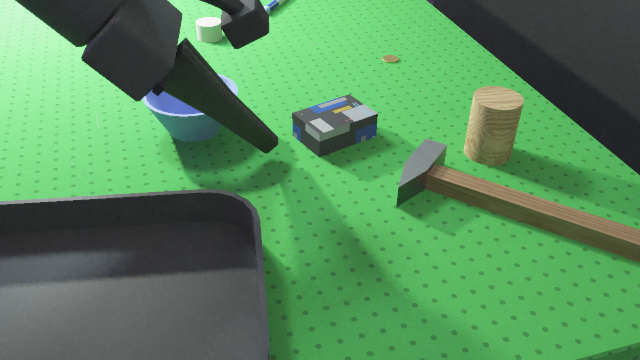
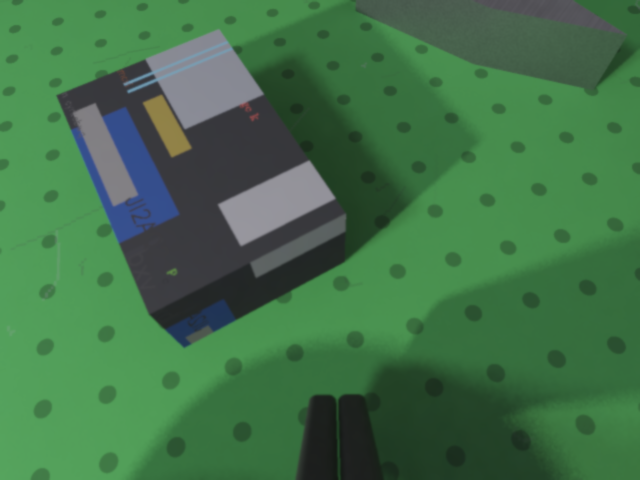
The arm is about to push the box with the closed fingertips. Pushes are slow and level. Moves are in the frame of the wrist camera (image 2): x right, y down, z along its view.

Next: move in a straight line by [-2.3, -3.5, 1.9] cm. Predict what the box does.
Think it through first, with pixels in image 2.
The push goes from [337, 426] to [240, 251].
In image 2, it goes mostly up.
The center of mass is at [202, 180].
The push's line passes through the center of mass.
Pushing up, through the center of mass, slides it with almost no turn.
Answer: It slides along with almost no turn.

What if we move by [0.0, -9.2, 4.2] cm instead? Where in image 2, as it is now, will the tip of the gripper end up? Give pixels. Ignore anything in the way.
[332, 52]
